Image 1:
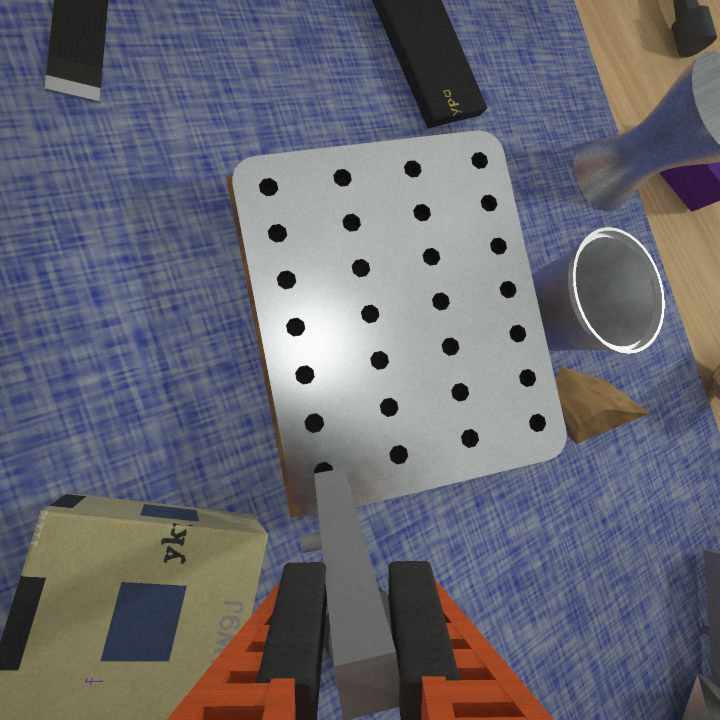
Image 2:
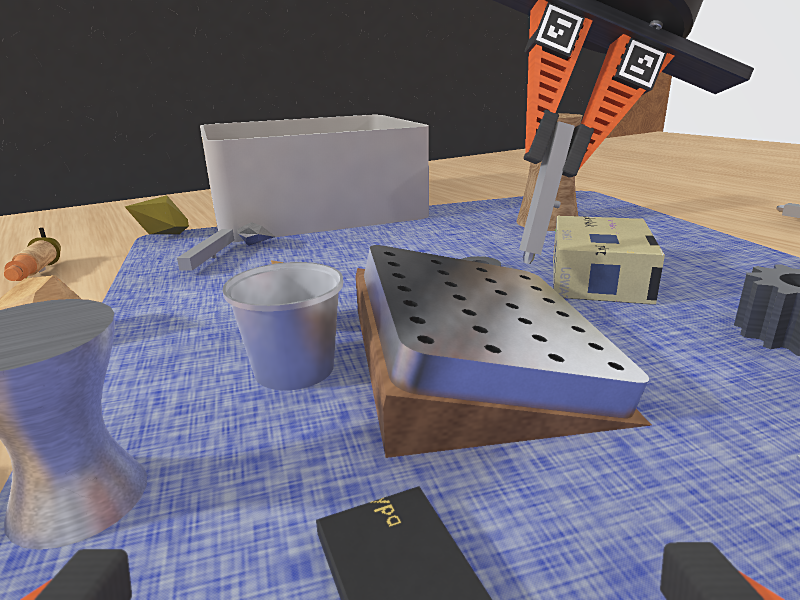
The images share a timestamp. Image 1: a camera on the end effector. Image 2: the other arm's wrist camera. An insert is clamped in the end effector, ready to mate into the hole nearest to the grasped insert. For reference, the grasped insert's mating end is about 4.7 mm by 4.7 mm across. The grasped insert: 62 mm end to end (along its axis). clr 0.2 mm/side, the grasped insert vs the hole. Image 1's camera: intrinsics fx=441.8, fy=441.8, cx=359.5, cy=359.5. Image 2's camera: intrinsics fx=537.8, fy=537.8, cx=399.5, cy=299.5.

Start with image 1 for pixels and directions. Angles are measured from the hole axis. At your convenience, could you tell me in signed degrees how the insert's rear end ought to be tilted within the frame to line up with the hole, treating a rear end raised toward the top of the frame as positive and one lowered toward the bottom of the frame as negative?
+13°
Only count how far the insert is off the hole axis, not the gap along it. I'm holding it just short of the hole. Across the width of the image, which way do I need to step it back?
To the left.
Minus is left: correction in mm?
-1.2 mm
